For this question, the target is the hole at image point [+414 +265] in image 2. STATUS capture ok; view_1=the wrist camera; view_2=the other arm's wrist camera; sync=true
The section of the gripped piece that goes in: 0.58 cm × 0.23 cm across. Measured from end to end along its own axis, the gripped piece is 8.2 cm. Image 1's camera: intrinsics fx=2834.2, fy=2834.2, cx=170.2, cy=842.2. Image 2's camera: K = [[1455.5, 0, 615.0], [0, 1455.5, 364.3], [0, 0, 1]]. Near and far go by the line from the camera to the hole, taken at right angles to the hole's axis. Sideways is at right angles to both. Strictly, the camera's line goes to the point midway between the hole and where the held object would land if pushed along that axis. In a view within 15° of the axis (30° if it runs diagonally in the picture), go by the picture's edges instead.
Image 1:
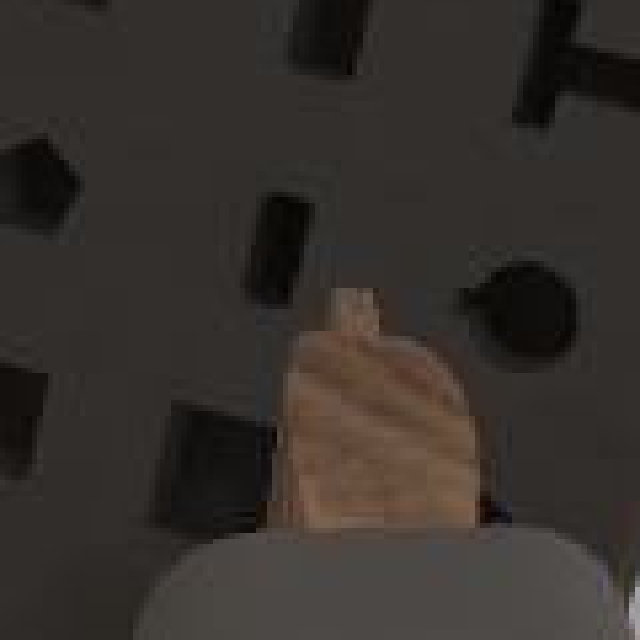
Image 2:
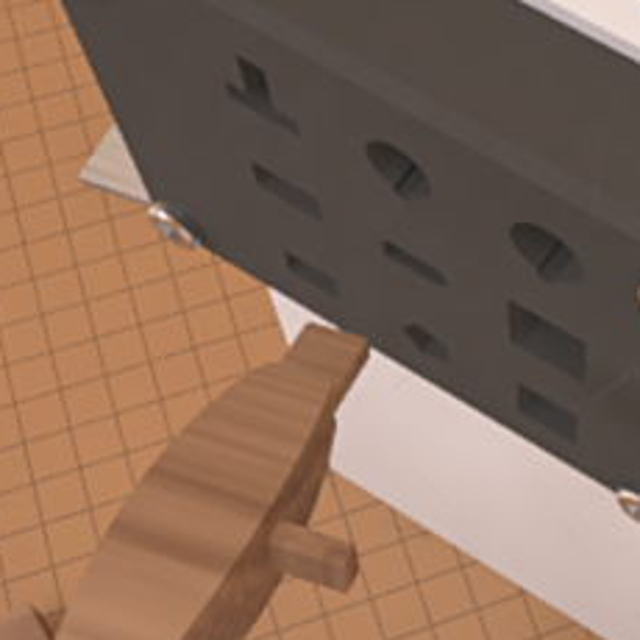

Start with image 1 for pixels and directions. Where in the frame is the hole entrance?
(275, 251)

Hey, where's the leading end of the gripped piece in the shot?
(345, 336)

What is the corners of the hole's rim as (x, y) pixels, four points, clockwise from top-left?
(263, 190), (312, 203), (286, 312), (238, 299)

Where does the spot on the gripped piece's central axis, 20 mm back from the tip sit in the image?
(364, 491)

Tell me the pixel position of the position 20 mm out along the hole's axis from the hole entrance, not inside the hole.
(201, 290)

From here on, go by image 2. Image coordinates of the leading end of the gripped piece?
(339, 338)

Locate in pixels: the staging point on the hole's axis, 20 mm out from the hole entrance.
(277, 436)

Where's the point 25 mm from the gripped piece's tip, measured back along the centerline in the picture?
(183, 576)

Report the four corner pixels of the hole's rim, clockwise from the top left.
(382, 239), (443, 274), (445, 291), (386, 256)

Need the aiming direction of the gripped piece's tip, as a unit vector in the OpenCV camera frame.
[0.32, -0.69, 0.65]

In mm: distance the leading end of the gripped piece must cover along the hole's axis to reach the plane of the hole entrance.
12.0 mm

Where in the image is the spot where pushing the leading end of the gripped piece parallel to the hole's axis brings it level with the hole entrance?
(423, 233)

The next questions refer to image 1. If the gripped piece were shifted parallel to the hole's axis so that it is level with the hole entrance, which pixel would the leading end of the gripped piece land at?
(380, 309)

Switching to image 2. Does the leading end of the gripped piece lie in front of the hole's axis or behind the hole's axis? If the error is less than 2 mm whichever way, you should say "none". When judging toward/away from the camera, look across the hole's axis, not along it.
In front

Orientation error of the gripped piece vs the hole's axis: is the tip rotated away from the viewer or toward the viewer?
Away

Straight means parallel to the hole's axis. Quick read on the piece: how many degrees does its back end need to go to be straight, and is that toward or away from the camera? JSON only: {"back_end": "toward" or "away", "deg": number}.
{"back_end": "away", "deg": 19}

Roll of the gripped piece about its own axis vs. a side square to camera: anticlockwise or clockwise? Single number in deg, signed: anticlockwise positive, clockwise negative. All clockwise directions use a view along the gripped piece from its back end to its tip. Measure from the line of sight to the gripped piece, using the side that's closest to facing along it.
25
